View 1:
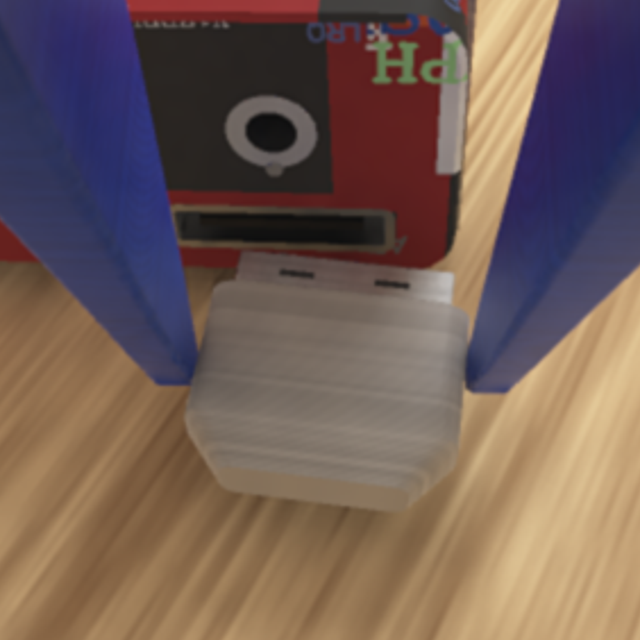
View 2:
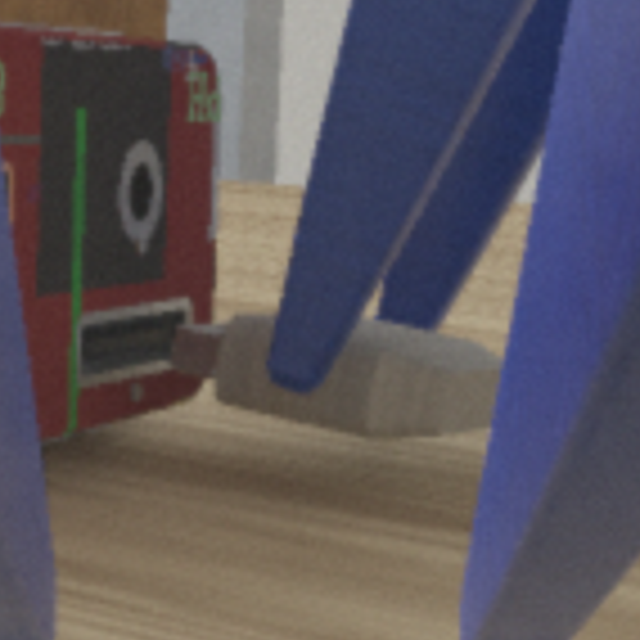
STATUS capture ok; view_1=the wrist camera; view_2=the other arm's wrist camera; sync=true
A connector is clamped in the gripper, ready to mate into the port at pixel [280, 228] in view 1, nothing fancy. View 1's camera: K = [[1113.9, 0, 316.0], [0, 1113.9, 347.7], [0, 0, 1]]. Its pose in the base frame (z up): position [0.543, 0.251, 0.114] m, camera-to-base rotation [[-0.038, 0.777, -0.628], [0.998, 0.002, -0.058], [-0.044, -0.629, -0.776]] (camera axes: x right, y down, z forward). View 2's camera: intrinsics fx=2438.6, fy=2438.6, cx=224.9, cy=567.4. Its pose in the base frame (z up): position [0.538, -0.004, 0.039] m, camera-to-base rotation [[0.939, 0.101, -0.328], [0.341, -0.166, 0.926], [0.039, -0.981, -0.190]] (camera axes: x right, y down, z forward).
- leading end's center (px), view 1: (347, 271)
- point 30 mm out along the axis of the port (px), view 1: (253, 419)
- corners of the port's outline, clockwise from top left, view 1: (173, 210), (386, 215), (386, 245), (179, 240)
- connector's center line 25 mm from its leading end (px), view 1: (318, 450)
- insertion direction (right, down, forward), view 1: [0.08, -0.78, 0.62]
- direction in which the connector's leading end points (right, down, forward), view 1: [0.14, -0.84, 0.52]
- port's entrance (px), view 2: (136, 341)
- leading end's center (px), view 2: (226, 343)
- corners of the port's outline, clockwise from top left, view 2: (81, 324), (186, 307), (185, 355), (80, 377)
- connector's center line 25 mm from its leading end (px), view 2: (436, 390)
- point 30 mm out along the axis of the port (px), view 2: (402, 362)
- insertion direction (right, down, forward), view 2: [-0.92, -0.11, 0.37]
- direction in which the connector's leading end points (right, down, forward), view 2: [-0.88, -0.24, 0.40]
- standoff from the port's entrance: 6.8 mm
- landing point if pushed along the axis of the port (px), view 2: (169, 339)
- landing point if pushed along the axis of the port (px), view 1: (350, 232)
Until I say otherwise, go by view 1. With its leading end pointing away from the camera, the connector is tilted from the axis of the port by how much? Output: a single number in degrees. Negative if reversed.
-7.3
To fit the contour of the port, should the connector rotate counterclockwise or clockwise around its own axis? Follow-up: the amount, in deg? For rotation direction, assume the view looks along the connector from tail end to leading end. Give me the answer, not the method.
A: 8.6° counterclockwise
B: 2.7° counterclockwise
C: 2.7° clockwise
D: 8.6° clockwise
B
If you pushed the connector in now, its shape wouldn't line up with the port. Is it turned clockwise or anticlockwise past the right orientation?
It's turned clockwise past it.
